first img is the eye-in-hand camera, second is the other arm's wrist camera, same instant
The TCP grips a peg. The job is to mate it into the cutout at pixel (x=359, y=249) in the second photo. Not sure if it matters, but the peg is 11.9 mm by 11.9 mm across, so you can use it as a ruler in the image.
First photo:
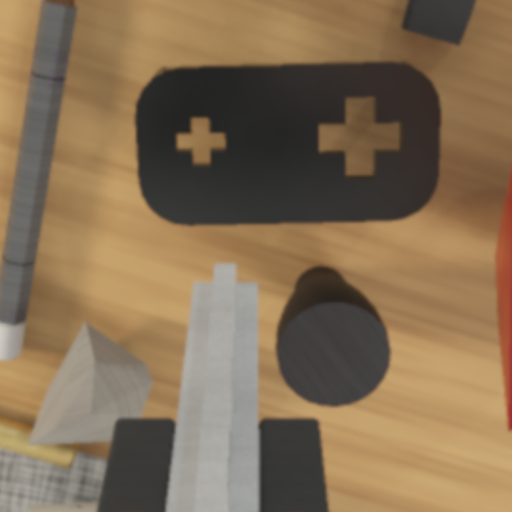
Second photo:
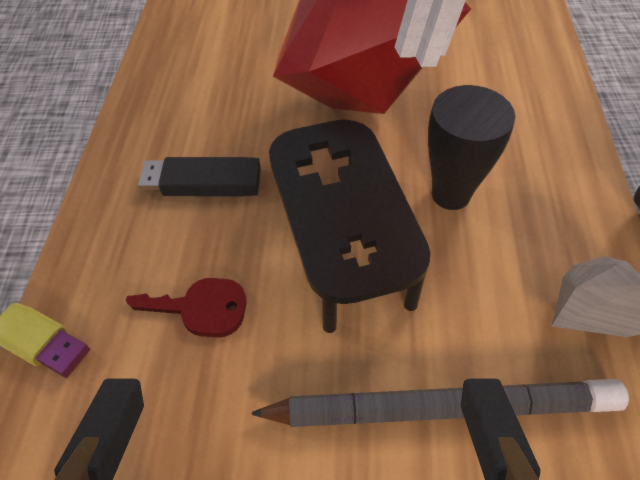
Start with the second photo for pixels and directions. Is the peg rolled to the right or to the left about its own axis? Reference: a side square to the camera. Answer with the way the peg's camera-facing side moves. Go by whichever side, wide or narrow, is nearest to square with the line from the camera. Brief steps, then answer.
Across its tip, its midline runs from (398, 54) to (439, 52)
Square to the camera, that would run from (398, 46) to (440, 59)
So it's rolled about 31° to the right
Final answer: right
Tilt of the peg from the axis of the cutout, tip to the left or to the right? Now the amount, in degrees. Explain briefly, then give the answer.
Tip at (419, 53)
10 mm back along its center line: (431, 15)
If it were straight, that would be at (425, 16)
The difference has a component of 6.6 px to the right
At about 4.43 px/mm, that's 6.6 / 4.43 = 1.5 mm
Its rear end leans asin(1.5 / 10) = 9° that way, so its tip points to the left
Final answer: 9 degrees left
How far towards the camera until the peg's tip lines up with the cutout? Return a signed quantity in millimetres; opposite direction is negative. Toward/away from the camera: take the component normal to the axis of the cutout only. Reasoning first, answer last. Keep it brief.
The second photo: tip at (419, 53), cutout at (359, 249)
The first photo: tip at (225, 289), cutout at (200, 142)
Let g be the gap along the axis, d the offset away from the second photo's camera, and s the offset to the right in the second photo
s ≈ 10.3 mm
In the second photo it looks 48.5 mm out along the axis: 0.56 g + 0.82 d - 0.04 s = 48.5
In the first photo it looks 11.7 mm across the axis (right is positive): 0.99 d - 0.14 s = 11.7
Solving: g = 67.9 mm, d = 13.3 mm
Final answer: 13.3
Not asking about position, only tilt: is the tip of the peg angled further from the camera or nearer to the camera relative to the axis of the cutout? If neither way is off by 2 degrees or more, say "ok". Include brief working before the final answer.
If it were straight, the peg would be seen about 54° from end-on
It's seen about 58° from end-on
Its rear end leans 58 - 54 = 4° further from the camera, so its tip points nearer to the camera
Final answer: nearer
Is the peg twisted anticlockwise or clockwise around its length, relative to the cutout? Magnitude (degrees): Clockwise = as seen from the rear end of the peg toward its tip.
1 degree clockwise
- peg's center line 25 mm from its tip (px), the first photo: (221, 366)
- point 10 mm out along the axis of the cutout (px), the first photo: (198, 150)
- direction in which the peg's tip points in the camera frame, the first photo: [0.00, -0.40, 0.91]
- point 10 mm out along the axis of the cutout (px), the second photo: (361, 231)
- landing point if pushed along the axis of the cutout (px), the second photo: (394, 221)
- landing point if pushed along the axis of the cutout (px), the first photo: (232, 197)
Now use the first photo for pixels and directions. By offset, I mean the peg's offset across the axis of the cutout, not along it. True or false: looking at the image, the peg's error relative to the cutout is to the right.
True
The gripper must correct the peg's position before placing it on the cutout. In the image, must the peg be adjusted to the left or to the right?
To the left
